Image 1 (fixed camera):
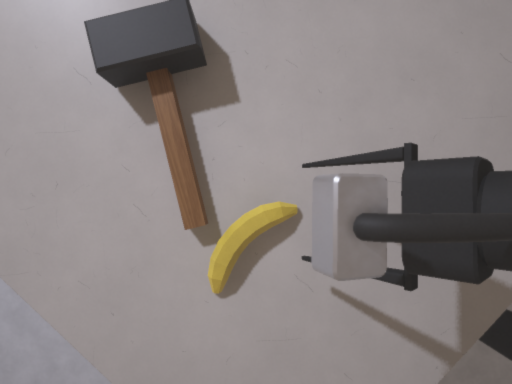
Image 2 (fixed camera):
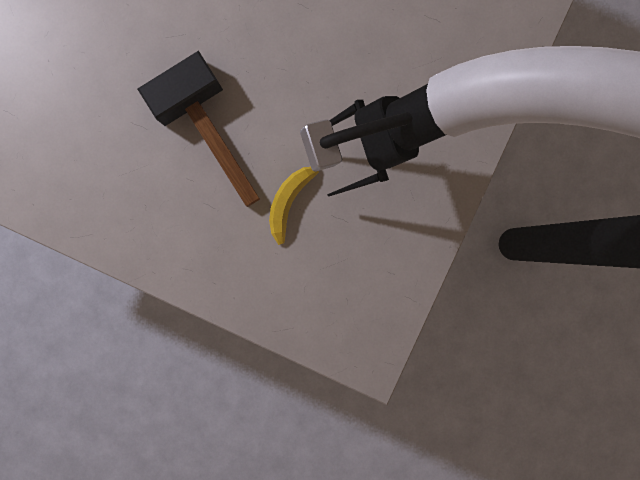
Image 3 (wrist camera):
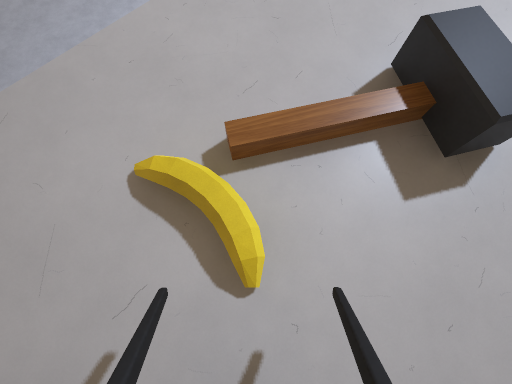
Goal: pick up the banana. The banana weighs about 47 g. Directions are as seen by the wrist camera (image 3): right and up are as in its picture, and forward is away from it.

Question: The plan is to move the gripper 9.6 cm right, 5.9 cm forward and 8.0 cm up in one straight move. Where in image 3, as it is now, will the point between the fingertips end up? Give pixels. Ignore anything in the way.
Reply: (380, 153)

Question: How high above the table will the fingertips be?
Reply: 1.8 cm

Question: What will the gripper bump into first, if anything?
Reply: Nothing

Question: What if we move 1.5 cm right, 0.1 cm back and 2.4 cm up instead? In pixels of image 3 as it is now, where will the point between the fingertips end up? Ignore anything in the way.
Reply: (279, 245)
